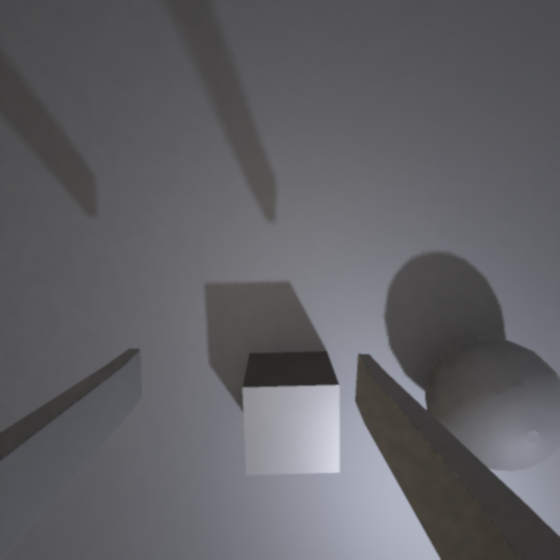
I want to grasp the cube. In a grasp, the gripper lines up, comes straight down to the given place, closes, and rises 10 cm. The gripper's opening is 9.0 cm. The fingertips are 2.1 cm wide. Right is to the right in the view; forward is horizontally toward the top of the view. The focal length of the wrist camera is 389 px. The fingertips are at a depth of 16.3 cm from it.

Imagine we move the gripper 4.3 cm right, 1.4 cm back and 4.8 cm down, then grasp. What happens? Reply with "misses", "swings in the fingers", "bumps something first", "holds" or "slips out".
bumps something first

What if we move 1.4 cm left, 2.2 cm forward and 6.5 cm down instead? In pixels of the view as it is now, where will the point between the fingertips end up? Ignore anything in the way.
(232, 292)

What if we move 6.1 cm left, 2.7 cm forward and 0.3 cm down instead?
(101, 311)

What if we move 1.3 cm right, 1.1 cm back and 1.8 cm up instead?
(280, 422)

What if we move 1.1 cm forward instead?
(248, 350)
